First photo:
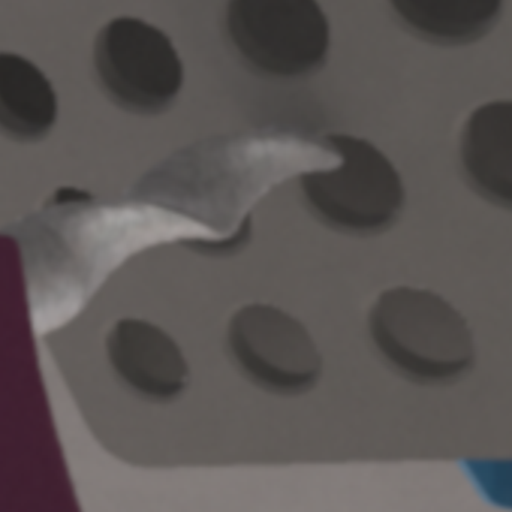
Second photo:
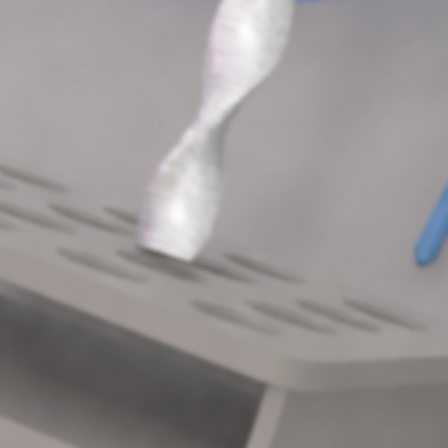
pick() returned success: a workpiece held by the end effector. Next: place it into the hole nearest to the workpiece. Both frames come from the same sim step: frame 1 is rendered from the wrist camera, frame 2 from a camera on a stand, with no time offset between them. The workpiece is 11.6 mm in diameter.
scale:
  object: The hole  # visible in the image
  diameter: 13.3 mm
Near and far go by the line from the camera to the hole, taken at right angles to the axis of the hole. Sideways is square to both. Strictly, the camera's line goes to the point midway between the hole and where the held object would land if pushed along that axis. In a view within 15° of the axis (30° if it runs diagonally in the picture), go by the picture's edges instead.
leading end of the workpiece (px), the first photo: (300, 147)
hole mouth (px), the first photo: (346, 184)
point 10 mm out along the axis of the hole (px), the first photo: (312, 223)
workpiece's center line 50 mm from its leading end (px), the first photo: (46, 268)
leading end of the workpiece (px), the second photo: (162, 254)
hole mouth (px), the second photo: (161, 266)
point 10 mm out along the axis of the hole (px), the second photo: (182, 203)
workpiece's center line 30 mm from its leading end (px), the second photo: (234, 71)
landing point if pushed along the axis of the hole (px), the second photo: (160, 260)
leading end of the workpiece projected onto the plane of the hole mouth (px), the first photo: (304, 143)
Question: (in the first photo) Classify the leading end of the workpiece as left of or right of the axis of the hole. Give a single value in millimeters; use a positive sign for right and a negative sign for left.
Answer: -7.0
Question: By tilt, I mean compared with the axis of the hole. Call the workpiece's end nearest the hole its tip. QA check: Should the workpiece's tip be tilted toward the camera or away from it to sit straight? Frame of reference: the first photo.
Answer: The tip should be tilted 5° toward the camera.
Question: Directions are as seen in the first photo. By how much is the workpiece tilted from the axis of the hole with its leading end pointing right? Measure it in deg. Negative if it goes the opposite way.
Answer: 12
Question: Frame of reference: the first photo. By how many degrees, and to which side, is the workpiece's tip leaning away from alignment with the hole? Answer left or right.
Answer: 12 degrees, right
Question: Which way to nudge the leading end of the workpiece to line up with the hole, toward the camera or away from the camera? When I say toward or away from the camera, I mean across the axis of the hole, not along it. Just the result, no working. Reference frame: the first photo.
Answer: away
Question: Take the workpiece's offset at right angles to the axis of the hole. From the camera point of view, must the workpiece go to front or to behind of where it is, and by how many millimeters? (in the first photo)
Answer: To behind, 0.8 mm
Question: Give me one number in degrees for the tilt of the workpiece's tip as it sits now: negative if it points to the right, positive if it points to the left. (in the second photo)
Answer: +3°
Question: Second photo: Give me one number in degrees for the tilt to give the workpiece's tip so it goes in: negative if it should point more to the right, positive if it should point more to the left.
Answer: -3°
